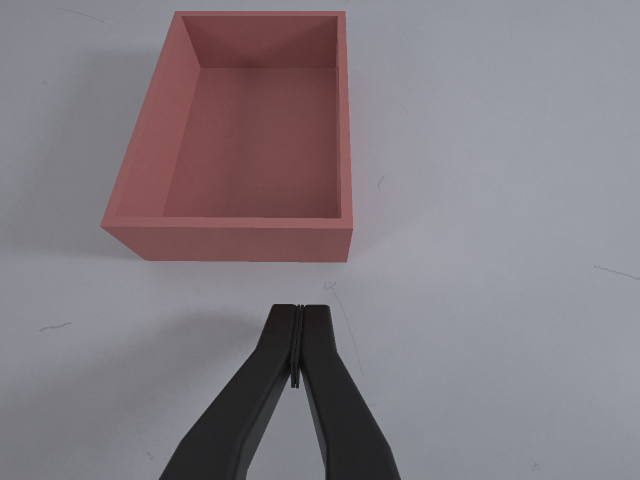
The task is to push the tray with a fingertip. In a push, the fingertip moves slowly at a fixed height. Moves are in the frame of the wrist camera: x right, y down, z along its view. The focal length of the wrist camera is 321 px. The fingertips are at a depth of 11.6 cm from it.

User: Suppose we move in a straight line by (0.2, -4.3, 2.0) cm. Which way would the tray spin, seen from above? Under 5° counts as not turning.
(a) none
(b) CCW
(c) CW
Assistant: b
